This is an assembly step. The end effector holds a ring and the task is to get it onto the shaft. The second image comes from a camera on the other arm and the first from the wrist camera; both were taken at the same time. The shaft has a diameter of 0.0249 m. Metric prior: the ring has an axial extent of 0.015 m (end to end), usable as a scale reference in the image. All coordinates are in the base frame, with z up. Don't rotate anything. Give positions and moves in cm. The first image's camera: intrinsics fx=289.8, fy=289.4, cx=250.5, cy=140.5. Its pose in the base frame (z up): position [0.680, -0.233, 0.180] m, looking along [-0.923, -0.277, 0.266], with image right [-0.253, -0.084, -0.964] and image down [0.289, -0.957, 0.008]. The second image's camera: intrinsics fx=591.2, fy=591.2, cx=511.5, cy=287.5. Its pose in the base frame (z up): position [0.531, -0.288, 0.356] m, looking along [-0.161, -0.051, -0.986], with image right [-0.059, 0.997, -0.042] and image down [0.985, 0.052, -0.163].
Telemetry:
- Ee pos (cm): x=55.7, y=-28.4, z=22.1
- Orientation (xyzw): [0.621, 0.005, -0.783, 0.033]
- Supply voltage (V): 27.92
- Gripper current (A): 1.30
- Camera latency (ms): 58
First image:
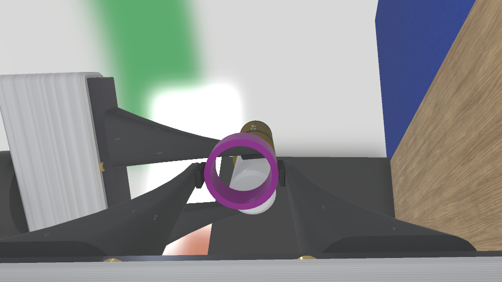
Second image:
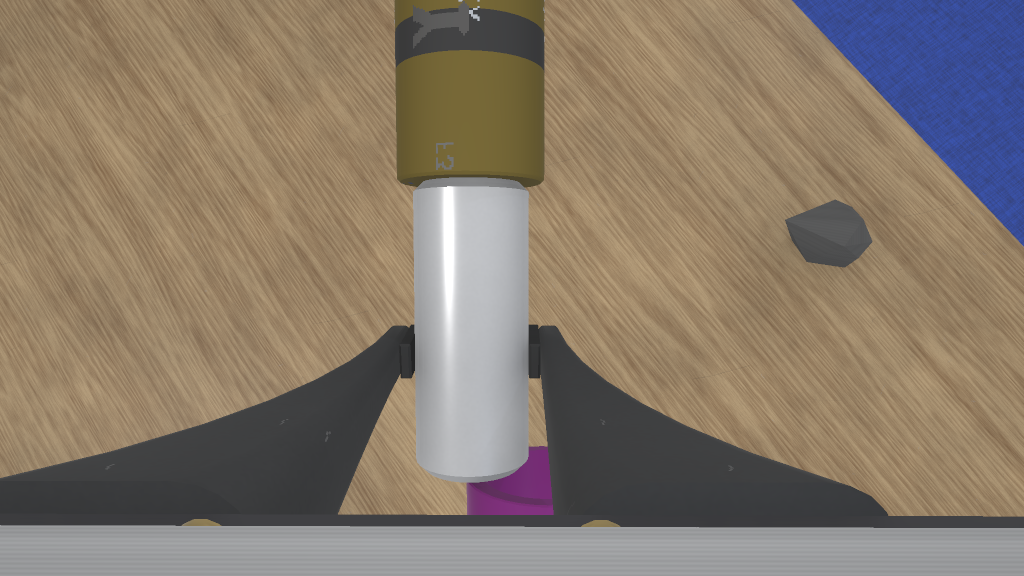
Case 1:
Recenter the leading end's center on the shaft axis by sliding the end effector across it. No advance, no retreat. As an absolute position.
x=55.7, y=-30.0, z=21.8
